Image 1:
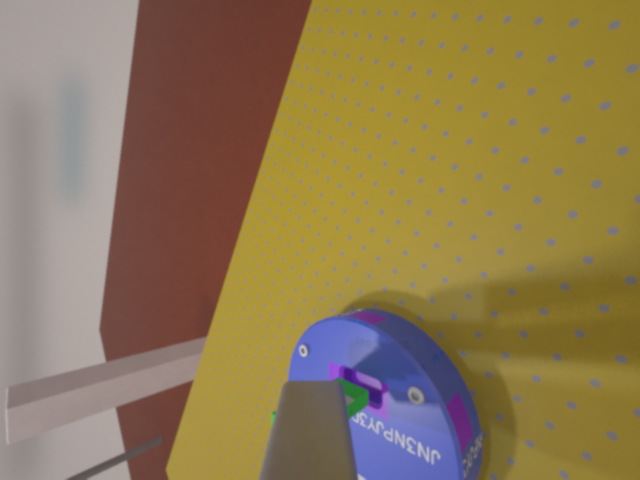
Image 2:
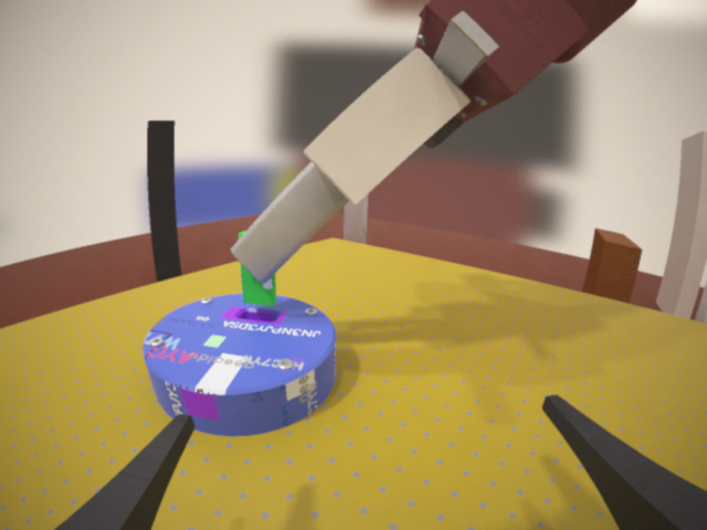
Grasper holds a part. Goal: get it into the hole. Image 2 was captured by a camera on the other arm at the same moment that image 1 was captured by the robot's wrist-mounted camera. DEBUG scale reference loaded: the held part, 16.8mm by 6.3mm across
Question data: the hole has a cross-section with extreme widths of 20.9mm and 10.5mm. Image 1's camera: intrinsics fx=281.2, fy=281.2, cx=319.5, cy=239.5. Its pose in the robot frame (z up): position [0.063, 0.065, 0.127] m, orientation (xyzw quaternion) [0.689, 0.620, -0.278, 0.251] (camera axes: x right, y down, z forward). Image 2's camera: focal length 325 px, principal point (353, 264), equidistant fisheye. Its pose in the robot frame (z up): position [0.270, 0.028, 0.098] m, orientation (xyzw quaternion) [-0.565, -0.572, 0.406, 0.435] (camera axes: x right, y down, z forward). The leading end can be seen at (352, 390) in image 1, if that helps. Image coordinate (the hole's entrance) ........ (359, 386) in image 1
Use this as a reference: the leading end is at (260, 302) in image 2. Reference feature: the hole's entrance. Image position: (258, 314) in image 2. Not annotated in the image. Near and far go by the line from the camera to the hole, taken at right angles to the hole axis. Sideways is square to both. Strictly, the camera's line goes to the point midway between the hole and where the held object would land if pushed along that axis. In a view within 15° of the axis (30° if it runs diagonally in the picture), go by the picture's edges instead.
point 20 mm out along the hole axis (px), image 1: (329, 405)
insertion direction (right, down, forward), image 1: [0.69, 0.00, 0.72]
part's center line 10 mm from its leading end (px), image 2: (258, 284)
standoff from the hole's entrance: 6.6 mm
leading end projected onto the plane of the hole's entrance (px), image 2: (260, 313)
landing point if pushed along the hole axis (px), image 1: (361, 384)
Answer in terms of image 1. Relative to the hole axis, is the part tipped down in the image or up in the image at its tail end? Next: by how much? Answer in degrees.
0°
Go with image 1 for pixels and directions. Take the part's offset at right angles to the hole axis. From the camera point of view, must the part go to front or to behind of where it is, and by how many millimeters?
To behind, 1.5 mm
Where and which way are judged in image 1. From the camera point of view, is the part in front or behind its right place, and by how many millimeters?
In front, 1.5 mm
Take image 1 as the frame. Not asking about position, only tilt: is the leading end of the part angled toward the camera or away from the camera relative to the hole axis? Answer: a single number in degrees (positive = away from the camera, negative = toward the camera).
0
